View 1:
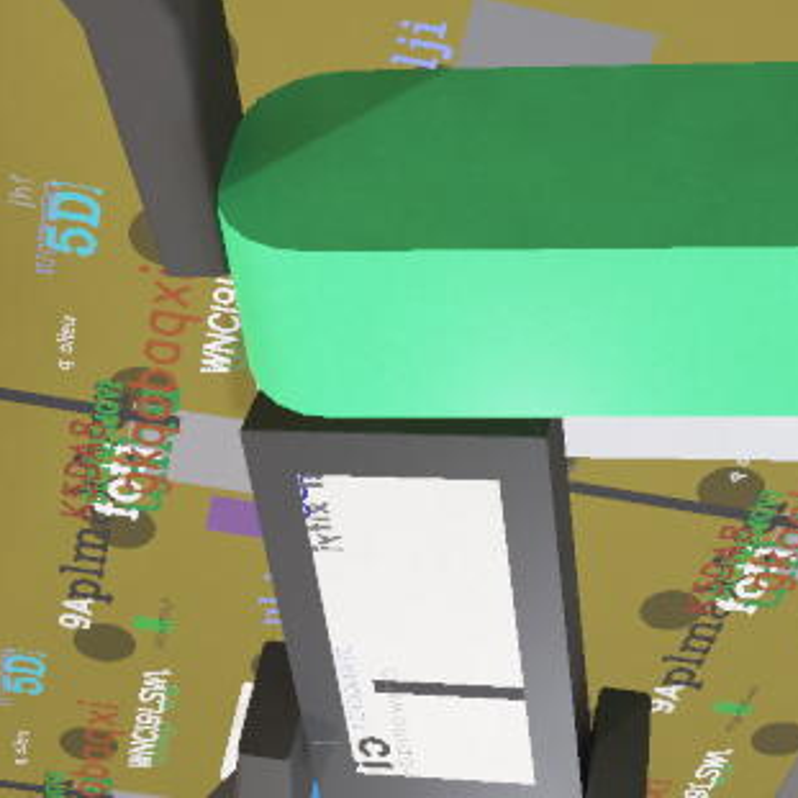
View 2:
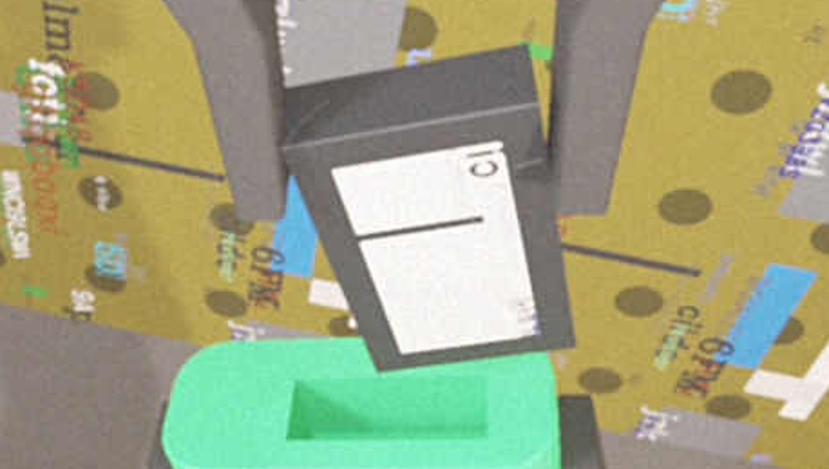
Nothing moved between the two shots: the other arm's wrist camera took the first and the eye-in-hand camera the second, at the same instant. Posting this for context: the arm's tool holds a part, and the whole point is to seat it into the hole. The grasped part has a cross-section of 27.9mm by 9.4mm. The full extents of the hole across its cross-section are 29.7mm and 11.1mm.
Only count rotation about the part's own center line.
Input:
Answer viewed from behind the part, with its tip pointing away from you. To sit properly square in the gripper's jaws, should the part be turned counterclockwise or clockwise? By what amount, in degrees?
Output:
3 deg clockwise
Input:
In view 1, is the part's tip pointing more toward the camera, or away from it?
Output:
toward
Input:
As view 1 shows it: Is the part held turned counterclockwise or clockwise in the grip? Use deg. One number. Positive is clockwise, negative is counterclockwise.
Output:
3
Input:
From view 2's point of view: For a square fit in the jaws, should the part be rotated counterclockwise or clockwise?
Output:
clockwise
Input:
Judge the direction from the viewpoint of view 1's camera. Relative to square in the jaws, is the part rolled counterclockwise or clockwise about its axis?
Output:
clockwise
